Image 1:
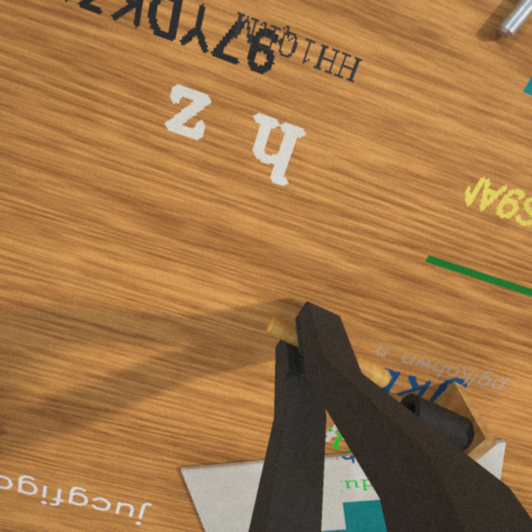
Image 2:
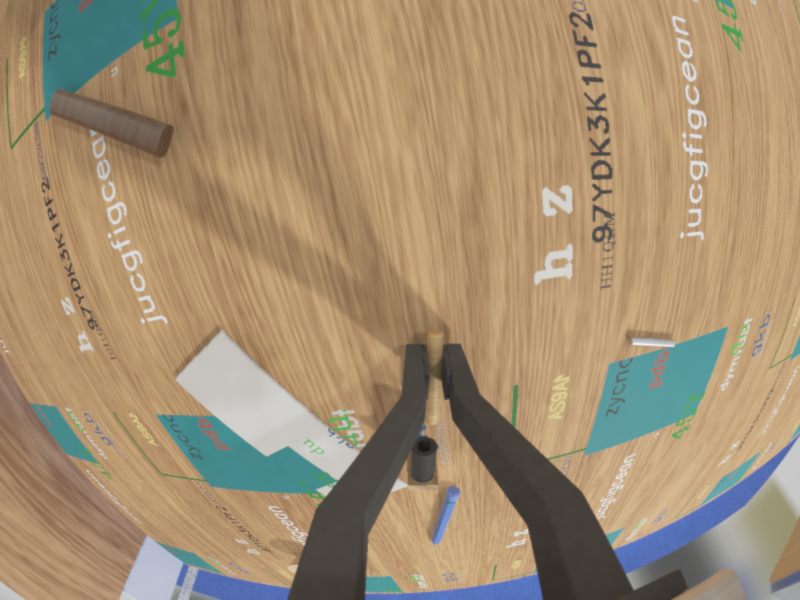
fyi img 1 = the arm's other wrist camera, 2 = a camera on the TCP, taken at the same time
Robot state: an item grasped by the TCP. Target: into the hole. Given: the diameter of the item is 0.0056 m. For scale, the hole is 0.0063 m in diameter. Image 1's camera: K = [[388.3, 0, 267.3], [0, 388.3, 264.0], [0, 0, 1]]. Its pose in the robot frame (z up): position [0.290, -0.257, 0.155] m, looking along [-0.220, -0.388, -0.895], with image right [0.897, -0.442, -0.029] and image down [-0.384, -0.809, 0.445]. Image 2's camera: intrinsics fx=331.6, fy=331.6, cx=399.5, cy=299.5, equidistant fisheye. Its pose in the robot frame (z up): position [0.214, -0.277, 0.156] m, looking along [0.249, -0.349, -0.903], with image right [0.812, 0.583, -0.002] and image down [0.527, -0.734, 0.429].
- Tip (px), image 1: (385, 379)
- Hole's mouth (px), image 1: (408, 410)
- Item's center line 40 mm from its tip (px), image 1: (273, 325)
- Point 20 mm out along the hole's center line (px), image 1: (353, 386)
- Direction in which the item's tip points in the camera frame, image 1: [0.89, 0.45, 0.12]
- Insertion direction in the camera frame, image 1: [0.88, 0.43, 0.18]
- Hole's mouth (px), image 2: (424, 446)
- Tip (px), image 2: (431, 421)
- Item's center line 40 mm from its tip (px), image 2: (435, 335)
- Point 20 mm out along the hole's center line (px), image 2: (426, 412)
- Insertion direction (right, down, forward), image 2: [0.01, 0.90, 0.43]
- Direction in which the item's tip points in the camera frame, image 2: [0.02, 0.93, 0.37]
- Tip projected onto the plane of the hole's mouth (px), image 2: (430, 435)
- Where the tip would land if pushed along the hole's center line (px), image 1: (408, 389)
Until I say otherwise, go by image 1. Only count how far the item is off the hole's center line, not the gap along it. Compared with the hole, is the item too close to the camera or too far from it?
Too far
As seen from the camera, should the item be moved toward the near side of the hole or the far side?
near
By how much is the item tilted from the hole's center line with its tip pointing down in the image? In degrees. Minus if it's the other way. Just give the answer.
1.4
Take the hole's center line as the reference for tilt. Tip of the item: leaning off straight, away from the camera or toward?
Toward
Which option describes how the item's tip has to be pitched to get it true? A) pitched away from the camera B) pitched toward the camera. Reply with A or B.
A
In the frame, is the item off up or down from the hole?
up
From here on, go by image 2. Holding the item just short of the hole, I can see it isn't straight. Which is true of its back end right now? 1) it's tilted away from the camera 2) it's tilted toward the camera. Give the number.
1
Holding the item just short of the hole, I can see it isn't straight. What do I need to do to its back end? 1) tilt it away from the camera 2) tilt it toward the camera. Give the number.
2
